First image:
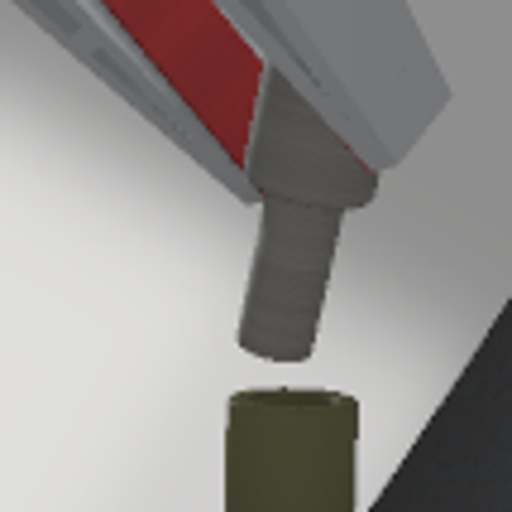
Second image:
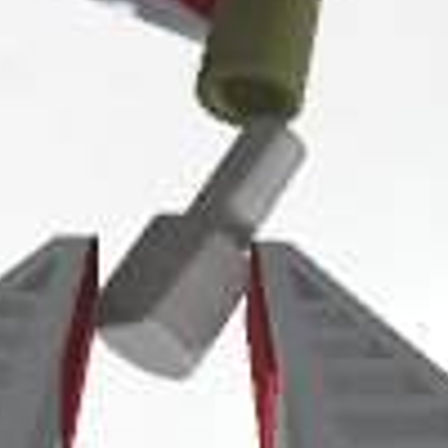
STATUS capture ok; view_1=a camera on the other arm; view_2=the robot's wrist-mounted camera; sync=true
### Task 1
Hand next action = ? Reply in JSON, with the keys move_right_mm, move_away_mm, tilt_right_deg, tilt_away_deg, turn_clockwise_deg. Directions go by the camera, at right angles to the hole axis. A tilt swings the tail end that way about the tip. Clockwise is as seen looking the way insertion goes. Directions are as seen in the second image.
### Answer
{"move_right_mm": -4.6, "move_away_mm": -0.2, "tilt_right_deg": 19, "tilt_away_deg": 0, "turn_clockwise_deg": 0}
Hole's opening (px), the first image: (292, 398)
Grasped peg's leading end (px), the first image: (274, 344)
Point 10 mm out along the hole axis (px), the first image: (295, 306)
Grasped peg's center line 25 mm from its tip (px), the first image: (320, 130)
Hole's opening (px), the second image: (247, 99)
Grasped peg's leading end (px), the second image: (276, 140)
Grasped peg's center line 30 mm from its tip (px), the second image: (153, 321)
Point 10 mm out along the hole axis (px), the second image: (234, 162)
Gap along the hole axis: 5.2 mm
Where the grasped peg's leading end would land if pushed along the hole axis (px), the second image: (282, 107)
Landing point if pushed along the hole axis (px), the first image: (273, 391)
